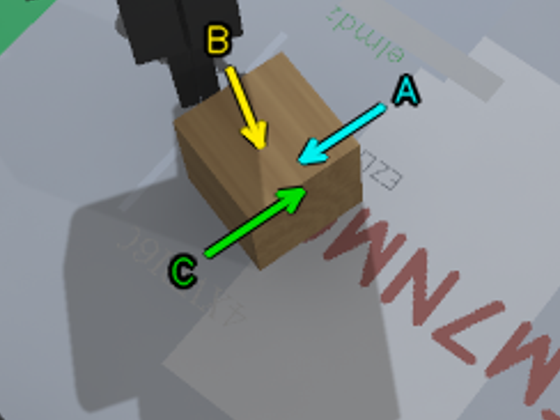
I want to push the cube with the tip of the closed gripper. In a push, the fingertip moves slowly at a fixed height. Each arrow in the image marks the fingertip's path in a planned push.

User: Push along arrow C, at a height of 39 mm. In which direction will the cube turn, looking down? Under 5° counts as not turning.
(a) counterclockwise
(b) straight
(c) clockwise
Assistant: a
